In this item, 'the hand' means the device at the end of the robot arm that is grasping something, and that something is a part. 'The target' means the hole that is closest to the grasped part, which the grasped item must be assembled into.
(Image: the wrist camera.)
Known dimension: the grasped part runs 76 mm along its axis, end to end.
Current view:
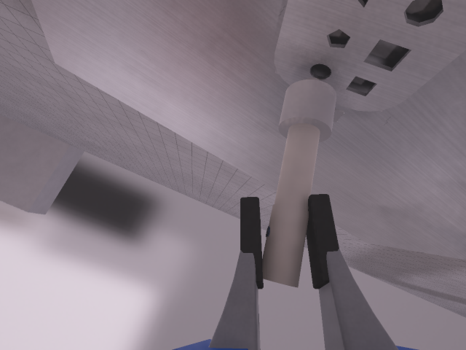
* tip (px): [312, 83]
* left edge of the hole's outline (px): [310, 69]
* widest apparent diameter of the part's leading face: 19 px
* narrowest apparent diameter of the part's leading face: 12 px
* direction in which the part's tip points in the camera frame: [0.23, -0.92, 0.30]
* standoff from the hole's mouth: 3 mm
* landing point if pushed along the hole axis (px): [314, 76]
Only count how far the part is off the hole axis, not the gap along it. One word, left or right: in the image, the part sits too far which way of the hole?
left
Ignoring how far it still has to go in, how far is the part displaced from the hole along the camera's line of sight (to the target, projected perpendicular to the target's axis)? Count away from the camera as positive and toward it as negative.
+3 mm
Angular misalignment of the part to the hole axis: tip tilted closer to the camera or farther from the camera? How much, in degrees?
farther, 0.8°
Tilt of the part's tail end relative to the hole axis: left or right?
right
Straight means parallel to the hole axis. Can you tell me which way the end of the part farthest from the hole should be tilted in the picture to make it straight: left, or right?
Left
